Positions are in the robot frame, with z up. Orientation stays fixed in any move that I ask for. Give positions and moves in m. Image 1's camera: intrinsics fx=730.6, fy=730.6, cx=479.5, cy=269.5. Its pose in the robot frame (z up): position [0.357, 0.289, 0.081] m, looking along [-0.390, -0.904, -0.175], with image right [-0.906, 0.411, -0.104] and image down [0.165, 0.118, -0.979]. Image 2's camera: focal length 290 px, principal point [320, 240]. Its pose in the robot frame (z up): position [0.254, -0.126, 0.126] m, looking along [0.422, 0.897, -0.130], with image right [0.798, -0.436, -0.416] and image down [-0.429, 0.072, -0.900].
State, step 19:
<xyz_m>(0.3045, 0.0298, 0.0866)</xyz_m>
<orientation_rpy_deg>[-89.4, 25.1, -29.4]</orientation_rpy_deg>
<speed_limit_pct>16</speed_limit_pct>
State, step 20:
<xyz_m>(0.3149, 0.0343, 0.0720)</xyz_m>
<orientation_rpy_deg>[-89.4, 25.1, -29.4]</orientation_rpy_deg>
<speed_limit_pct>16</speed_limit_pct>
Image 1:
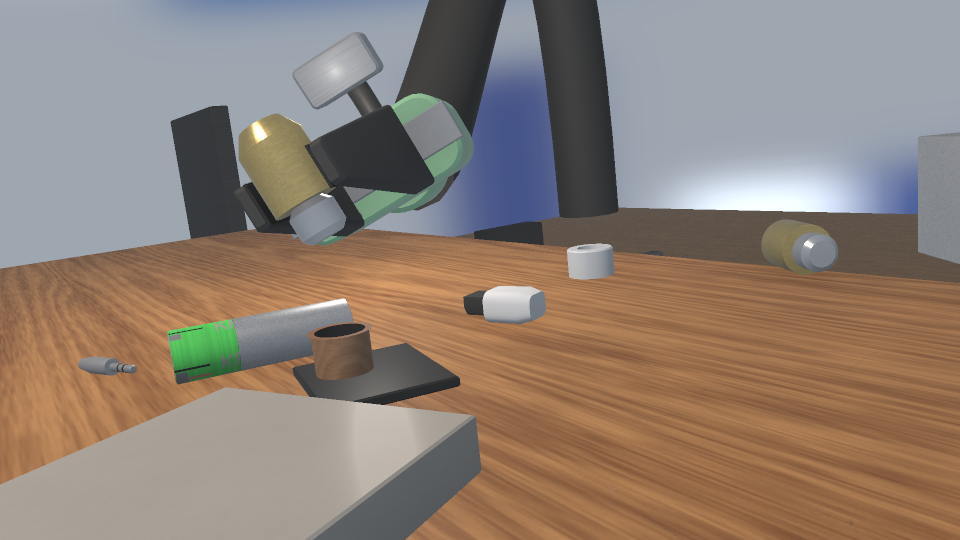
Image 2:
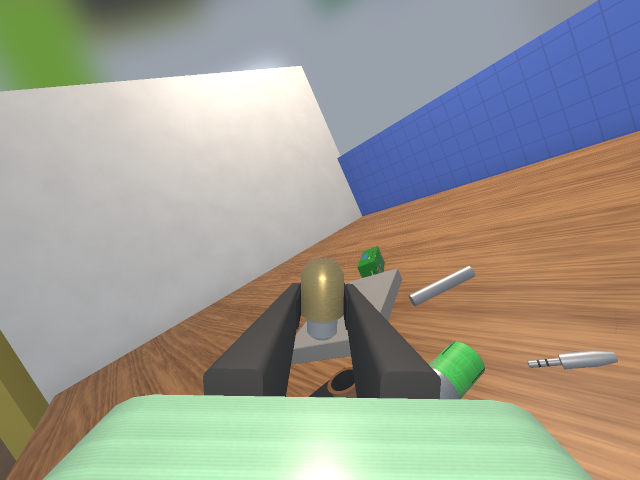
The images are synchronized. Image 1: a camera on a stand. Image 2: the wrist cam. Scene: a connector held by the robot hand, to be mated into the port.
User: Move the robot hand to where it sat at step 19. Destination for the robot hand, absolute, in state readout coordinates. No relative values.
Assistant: (0.3045, 0.0298, 0.0866)

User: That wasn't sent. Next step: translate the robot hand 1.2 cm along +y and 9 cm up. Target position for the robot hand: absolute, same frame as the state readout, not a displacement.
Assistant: (0.3149, 0.0463, 0.1620)
